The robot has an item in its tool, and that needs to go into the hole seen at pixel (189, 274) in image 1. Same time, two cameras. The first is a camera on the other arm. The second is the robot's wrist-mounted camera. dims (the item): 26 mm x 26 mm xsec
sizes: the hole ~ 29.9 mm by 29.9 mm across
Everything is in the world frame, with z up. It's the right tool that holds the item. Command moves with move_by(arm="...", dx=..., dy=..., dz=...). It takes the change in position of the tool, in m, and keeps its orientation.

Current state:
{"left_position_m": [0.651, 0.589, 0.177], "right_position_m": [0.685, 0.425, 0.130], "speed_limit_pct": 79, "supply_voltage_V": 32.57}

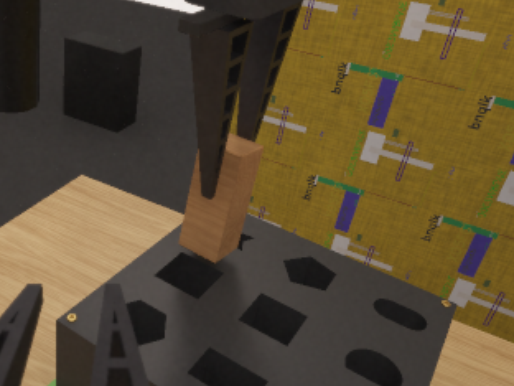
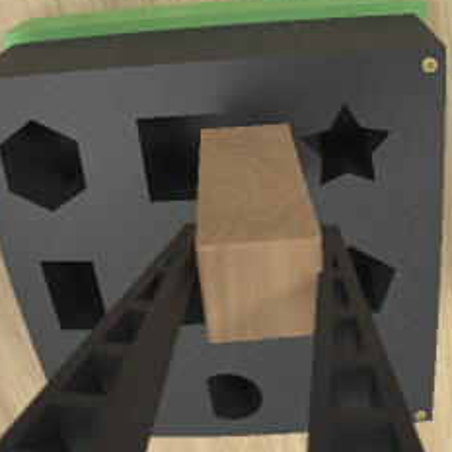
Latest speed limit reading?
79%

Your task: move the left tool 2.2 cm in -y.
move_by(arm="left", dx=0.000, dy=-0.022, dz=0.000)
